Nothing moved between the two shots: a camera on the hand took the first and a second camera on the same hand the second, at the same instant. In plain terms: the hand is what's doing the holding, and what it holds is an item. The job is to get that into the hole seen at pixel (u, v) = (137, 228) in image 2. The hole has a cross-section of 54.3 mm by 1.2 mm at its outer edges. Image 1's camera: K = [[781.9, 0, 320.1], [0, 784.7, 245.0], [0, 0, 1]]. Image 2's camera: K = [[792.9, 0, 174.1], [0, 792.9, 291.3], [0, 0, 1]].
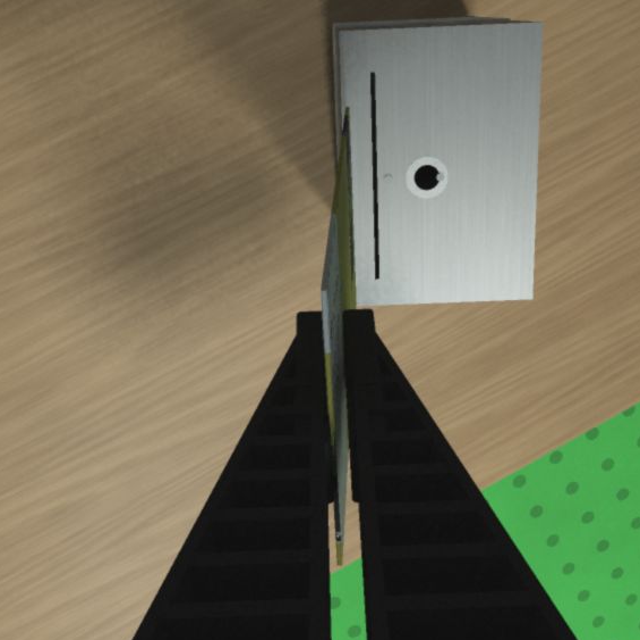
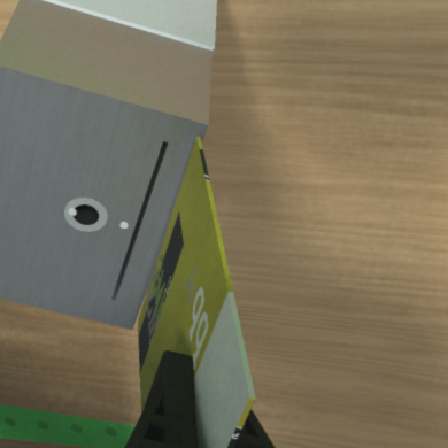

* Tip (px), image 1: (351, 210)
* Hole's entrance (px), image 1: (375, 179)
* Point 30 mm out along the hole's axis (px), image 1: (383, 207)
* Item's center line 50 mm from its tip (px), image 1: (342, 317)
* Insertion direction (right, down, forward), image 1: [0.00, -0.29, 0.96]
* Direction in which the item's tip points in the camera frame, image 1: [0.07, -0.45, 0.89]
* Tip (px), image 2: (166, 235)
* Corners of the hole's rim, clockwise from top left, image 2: (161, 145), (167, 146), (116, 297), (112, 296)
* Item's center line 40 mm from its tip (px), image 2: (177, 338)
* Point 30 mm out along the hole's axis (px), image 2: (125, 311)
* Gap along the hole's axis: 7.4 mm
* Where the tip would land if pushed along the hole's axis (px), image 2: (168, 216)
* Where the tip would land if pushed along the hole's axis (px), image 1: (350, 203)
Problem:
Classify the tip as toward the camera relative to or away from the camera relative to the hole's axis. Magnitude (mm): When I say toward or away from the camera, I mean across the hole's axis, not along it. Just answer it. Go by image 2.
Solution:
Toward, 5.0 mm
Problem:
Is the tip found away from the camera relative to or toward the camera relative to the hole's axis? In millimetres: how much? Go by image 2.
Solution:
Toward, 5.0 mm
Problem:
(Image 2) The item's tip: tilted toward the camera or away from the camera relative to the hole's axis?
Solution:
Away
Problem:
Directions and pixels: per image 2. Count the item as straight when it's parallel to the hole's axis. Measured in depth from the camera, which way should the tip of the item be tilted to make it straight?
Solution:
Toward the camera
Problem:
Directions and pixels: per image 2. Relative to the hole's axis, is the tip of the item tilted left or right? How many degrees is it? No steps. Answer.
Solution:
Left, 5.9 degrees
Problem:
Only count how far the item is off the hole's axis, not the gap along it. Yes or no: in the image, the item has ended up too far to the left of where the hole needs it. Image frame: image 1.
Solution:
Yes
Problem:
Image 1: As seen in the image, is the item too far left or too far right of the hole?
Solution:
Too far left
